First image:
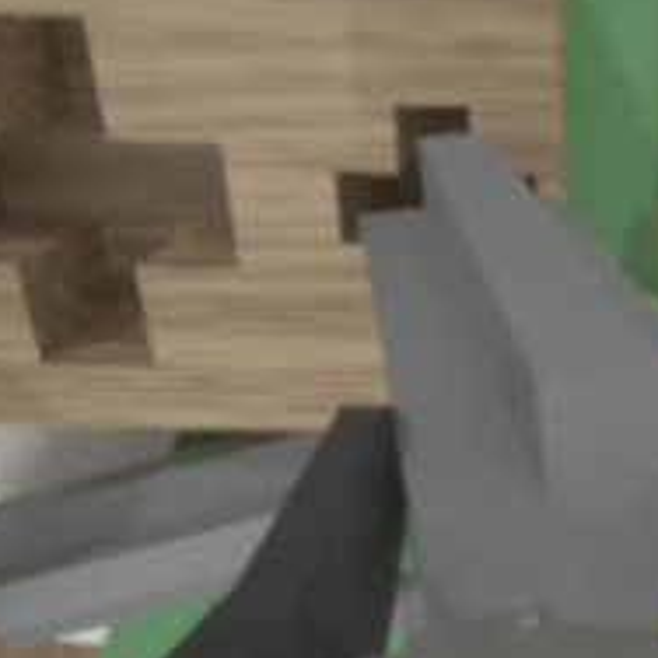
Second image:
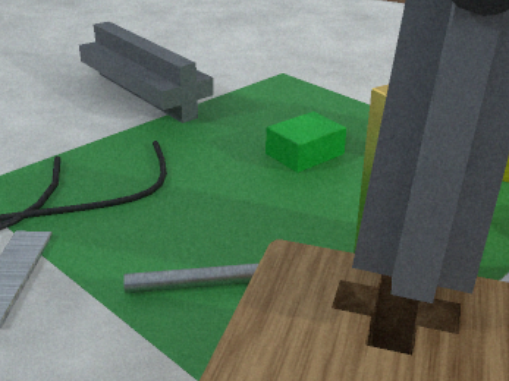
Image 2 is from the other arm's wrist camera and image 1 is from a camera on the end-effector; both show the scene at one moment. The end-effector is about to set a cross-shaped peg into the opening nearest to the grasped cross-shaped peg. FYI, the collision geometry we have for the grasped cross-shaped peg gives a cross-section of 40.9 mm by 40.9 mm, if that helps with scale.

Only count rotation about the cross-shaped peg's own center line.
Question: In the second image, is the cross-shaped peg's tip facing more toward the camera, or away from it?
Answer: away
